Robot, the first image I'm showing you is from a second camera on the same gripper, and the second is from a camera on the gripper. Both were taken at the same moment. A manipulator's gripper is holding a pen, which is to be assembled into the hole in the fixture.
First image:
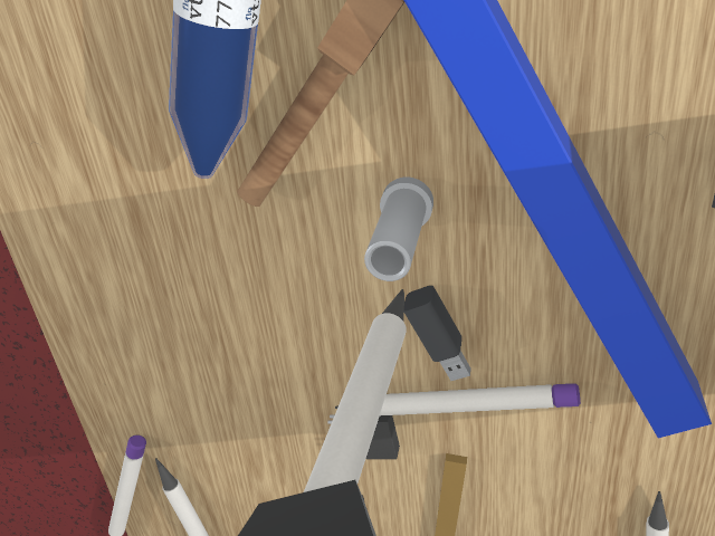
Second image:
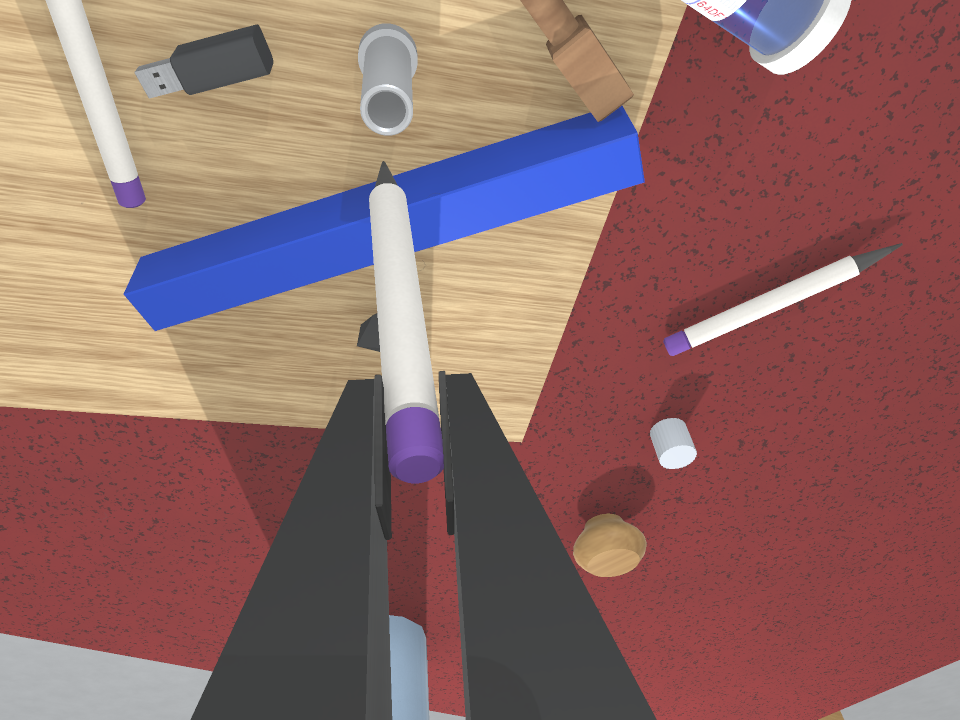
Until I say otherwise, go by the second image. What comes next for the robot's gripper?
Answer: Tilt the pen's back end 4 degrees left, pivoting on its leading end. Move the pen 6.9 mm towards the camera. Then guide it straight in.
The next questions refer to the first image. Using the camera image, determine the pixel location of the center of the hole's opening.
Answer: (387, 262)
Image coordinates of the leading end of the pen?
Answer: (402, 290)
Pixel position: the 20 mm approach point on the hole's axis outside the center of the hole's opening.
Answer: (374, 300)
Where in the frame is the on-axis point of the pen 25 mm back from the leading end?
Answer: (383, 342)
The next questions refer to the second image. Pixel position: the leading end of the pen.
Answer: (383, 162)
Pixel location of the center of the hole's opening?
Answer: (386, 111)
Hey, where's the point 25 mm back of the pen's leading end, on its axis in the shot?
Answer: (389, 213)
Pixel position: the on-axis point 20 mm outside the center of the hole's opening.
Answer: (385, 146)
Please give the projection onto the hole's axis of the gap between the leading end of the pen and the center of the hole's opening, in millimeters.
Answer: 15.1
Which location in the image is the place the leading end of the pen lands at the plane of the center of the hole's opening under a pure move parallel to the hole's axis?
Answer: (384, 136)
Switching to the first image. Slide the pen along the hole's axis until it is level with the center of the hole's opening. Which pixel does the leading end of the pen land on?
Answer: (410, 262)
